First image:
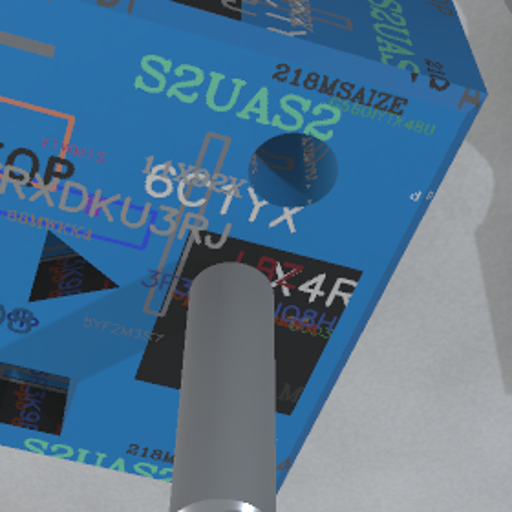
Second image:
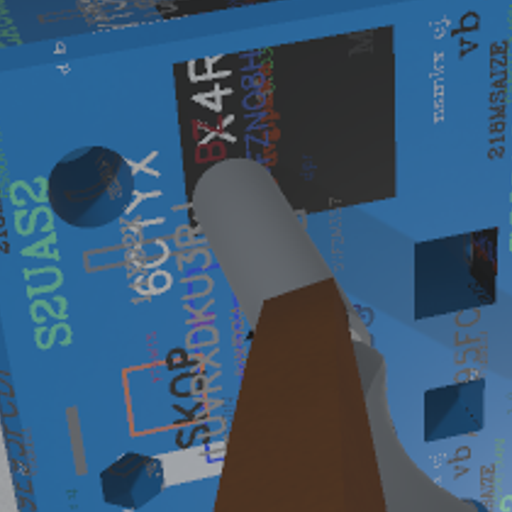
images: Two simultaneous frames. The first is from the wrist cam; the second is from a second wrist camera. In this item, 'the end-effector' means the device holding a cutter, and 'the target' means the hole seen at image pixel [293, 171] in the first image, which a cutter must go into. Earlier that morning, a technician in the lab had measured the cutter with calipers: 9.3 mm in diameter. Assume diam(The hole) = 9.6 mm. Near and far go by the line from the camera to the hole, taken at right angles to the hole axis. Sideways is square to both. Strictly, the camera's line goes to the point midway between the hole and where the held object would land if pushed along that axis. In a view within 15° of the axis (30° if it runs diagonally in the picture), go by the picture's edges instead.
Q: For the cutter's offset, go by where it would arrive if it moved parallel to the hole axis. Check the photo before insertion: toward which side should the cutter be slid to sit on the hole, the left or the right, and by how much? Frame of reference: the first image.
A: The right, 7.1 mm
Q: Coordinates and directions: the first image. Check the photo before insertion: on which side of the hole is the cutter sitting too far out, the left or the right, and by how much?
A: The left, 7.1 mm
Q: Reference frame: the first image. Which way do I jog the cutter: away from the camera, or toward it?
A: toward
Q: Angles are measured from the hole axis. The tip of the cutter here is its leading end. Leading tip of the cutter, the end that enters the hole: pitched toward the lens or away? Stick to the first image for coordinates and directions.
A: Away
